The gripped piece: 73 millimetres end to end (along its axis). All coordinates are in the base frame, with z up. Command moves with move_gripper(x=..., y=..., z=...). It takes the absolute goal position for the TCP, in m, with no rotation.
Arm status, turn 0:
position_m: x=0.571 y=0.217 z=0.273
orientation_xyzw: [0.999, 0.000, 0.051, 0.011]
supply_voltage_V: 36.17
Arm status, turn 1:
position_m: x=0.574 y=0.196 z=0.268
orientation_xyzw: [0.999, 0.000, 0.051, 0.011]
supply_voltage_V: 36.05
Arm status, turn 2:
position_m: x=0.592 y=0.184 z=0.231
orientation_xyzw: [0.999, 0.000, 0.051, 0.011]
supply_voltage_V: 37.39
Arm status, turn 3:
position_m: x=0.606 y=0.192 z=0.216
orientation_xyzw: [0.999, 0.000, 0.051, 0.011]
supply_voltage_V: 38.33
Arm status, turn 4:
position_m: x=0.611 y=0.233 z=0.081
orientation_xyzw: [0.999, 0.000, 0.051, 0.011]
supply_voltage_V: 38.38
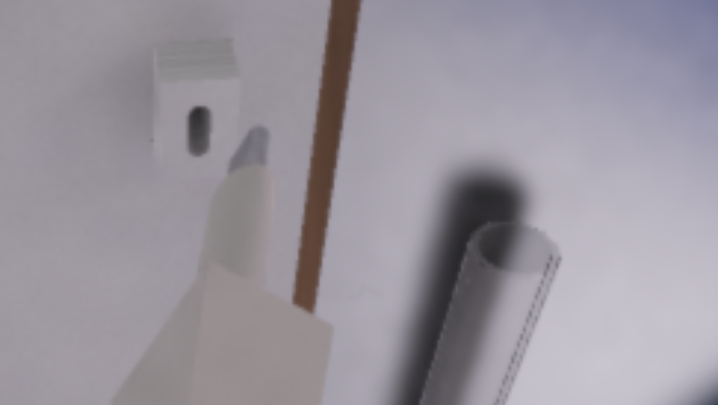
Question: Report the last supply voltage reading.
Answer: 38.38 V
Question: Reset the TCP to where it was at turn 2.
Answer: move_gripper(x=0.592, y=0.184, z=0.231)
